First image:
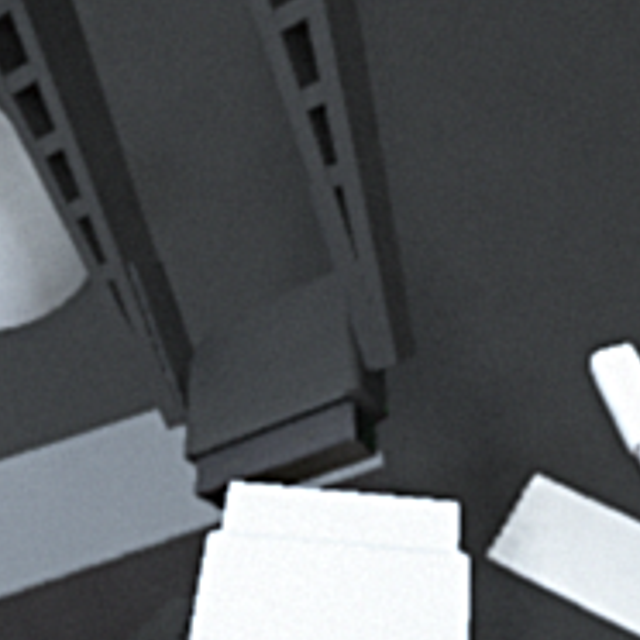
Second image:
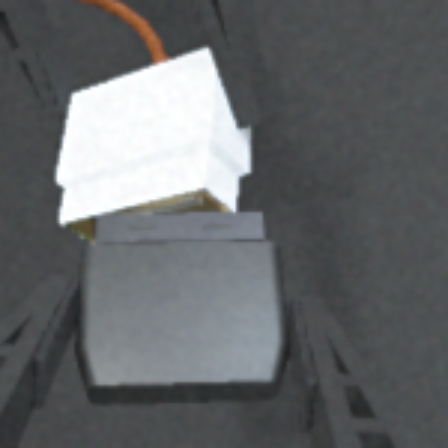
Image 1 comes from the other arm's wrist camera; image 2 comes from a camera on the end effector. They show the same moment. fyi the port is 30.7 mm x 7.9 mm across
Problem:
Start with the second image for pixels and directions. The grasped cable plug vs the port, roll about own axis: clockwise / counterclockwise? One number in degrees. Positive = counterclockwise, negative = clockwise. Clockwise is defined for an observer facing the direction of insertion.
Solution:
-34
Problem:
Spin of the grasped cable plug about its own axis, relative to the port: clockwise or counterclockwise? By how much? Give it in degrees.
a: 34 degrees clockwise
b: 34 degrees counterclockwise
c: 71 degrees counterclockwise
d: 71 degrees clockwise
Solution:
a
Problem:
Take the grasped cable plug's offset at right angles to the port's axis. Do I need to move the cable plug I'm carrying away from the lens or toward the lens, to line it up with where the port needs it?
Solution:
I need to move it away from the lens.
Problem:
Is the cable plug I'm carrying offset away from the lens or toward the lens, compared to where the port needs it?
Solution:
It's offset toward the lens.
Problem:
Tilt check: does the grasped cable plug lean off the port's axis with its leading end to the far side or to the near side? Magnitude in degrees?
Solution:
4 degrees to the far side
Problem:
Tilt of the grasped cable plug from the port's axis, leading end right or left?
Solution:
Left
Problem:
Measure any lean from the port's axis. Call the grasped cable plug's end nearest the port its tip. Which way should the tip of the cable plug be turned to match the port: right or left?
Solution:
Right
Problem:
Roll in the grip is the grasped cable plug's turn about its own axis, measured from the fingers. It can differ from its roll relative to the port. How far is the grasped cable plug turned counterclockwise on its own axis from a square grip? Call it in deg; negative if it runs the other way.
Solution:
0
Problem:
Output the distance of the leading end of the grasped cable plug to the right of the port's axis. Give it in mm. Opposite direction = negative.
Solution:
6
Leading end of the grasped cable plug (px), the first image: x=283, y=477
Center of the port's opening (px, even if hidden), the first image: x=343, y=509
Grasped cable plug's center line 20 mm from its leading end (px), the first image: x=282, y=370
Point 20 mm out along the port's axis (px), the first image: x=354, y=401
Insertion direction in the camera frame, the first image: [-0.08, 0.85, -0.52]
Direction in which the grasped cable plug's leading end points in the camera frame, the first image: [0.05, 0.86, -0.51]
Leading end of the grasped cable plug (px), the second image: x=179, y=222
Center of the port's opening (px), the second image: x=145, y=218
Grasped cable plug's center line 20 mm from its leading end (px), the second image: x=182, y=326
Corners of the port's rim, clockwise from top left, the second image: x=69, y=224, x=202, y=192, x=224, y=211, x=95, y=240
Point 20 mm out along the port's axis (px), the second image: x=132, y=318
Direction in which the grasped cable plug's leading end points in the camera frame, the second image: [-0.04, -0.81, 0.59]
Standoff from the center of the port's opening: 4 mm
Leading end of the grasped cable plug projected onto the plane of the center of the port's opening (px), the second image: x=181, y=203
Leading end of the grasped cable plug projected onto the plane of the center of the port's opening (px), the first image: x=280, y=498
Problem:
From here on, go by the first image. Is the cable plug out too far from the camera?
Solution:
No
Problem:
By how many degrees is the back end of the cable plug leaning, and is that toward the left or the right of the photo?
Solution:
7°, toward the left.
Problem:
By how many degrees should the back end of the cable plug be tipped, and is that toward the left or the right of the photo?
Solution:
7°, toward the right.
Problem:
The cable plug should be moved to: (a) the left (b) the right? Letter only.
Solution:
b
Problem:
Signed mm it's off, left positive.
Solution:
10 mm
